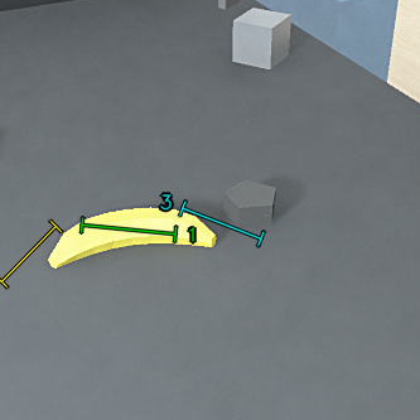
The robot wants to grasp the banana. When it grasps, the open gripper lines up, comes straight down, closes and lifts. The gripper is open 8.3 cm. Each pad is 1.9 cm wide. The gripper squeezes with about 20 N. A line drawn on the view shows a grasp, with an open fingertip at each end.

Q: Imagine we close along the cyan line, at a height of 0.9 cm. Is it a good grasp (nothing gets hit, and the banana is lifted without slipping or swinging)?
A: No.
